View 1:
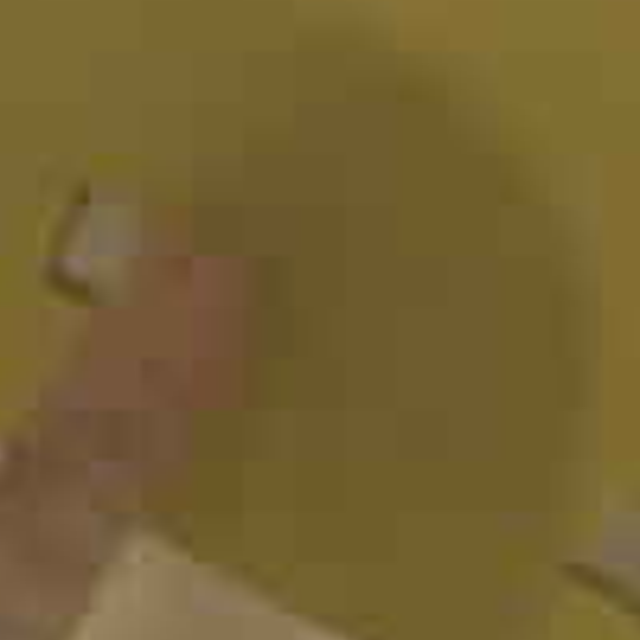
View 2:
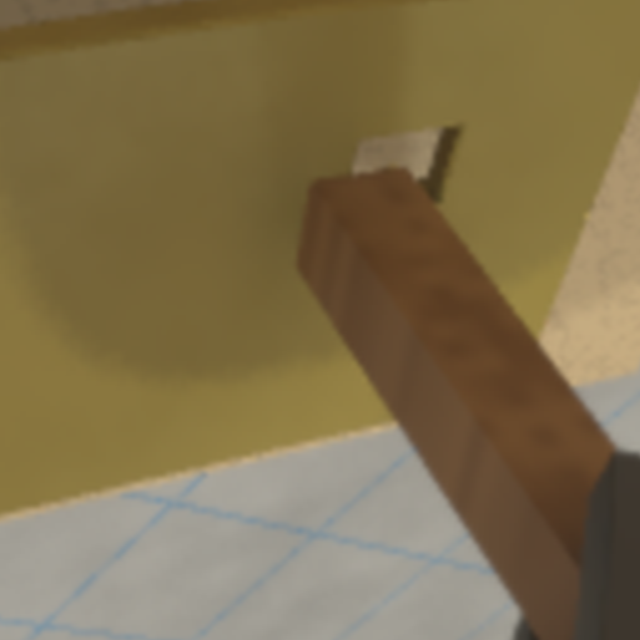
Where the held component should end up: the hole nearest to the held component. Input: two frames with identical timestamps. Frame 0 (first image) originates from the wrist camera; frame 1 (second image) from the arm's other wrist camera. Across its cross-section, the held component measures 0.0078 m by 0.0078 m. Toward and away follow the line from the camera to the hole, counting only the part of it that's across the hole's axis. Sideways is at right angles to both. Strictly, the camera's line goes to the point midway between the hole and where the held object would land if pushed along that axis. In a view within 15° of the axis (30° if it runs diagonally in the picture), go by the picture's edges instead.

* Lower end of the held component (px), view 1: [199, 283]
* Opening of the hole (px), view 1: [124, 270]
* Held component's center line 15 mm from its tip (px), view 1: [89, 459]
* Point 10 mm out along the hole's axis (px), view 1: [64, 362]
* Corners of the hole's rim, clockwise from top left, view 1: [86, 186], [211, 254], [160, 352], [40, 287]
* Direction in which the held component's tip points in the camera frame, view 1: [0.47, -0.73, 0.50]
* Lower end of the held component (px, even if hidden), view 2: [347, 212]
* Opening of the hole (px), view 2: [401, 173]
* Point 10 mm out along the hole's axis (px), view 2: [454, 274]
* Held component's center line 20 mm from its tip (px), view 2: [470, 388]
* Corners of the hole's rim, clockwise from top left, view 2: [361, 142], [462, 127], [439, 201], [342, 218]
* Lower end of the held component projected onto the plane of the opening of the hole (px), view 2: [343, 204]
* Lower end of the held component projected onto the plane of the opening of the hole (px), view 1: [203, 276]

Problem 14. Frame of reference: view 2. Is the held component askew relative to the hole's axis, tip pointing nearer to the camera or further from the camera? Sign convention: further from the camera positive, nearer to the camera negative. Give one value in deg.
9

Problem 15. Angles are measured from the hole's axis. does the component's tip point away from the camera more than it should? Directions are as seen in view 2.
yes

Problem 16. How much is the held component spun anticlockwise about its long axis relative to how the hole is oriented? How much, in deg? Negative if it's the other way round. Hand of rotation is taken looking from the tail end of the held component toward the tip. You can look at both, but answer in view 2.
-3

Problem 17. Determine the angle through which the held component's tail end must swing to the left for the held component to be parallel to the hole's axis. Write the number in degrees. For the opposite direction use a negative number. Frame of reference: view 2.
6
